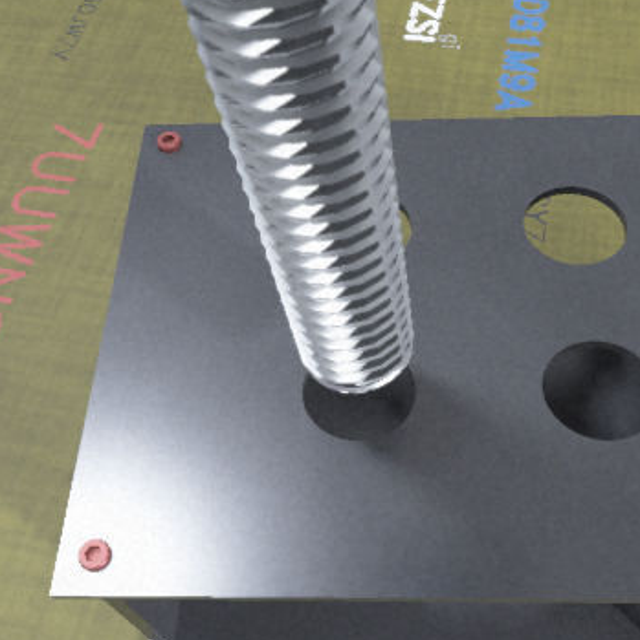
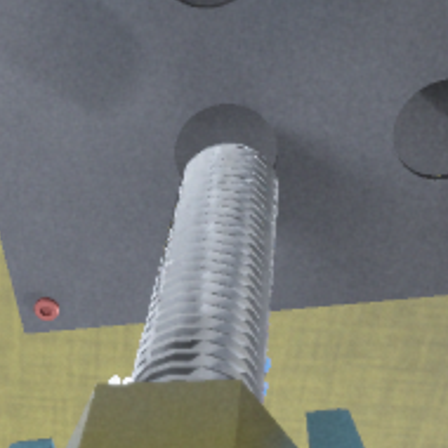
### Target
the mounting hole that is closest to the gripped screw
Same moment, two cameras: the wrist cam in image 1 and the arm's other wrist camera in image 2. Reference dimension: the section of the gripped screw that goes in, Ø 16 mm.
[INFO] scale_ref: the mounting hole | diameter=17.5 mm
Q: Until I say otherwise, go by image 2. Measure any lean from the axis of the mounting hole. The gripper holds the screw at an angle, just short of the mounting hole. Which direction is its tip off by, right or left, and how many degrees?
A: Right, 5 degrees
